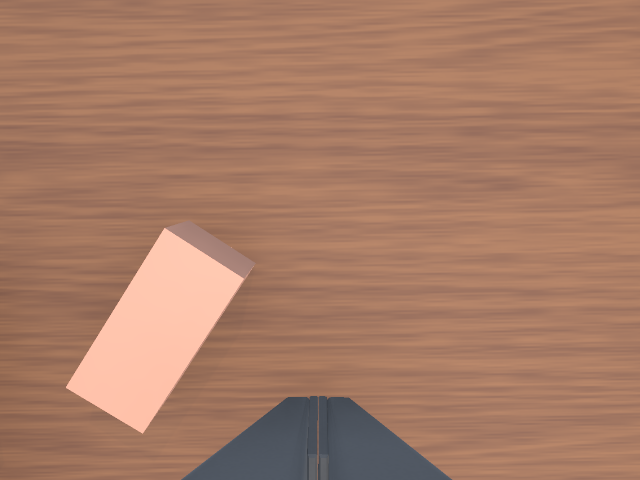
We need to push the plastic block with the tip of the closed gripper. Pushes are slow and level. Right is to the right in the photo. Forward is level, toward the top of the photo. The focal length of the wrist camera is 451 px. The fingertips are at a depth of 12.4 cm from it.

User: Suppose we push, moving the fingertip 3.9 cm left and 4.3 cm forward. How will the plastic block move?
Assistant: It slides, and turns counterclockwise by about 45° (seen from above).
